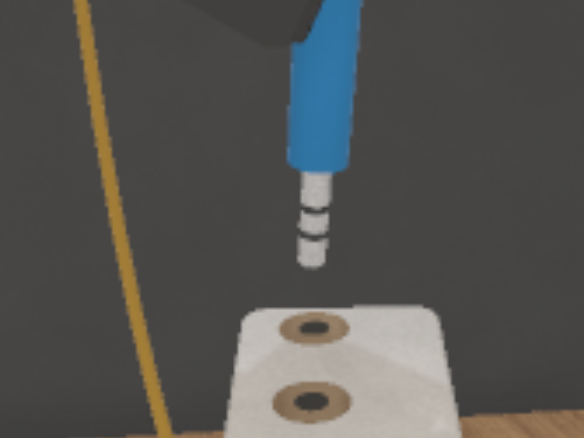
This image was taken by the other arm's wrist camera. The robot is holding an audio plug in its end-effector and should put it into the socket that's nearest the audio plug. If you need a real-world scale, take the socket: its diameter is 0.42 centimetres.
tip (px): (311, 263)
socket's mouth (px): (313, 328)
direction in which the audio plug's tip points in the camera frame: [-0.08, 0.78, 0.63]
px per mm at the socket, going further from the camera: 3.5
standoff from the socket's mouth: 0.9 cm
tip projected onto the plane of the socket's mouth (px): (313, 328)

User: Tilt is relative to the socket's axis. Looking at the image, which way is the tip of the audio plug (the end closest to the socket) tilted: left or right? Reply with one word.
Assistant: left

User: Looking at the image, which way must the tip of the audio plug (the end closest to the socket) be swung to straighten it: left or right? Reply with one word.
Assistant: right

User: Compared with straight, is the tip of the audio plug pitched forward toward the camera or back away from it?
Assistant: The tip is pitched back away from the camera.

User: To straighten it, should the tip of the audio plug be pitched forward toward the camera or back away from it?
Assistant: The tip should be pitched forward toward the camera.
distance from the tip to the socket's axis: 0.0 cm
